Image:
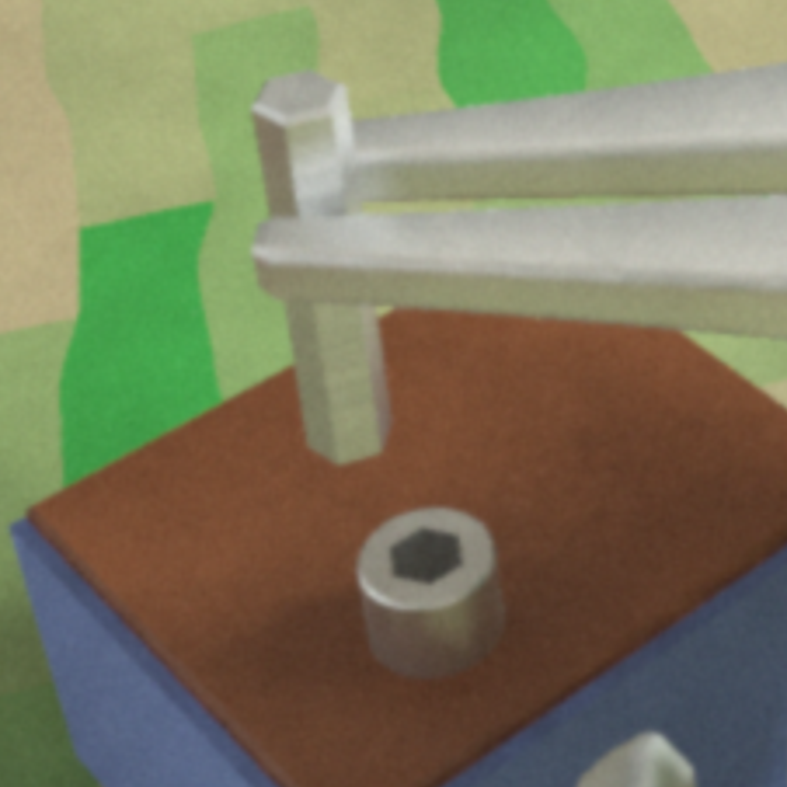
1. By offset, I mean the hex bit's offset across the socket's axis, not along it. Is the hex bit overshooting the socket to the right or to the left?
left

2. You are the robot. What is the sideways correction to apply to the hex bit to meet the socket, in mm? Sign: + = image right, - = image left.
+5.9 mm

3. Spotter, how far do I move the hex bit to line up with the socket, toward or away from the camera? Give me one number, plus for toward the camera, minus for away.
-4.4 mm

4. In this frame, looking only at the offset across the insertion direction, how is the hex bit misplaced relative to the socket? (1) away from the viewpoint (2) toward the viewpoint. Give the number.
2

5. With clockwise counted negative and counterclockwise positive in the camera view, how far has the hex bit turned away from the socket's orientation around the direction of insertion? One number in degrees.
-19.4°
